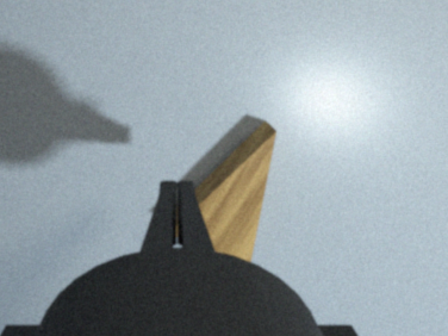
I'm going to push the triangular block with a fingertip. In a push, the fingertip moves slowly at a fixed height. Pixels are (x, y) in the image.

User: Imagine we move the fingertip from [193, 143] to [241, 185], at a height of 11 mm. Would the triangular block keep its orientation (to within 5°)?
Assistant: No
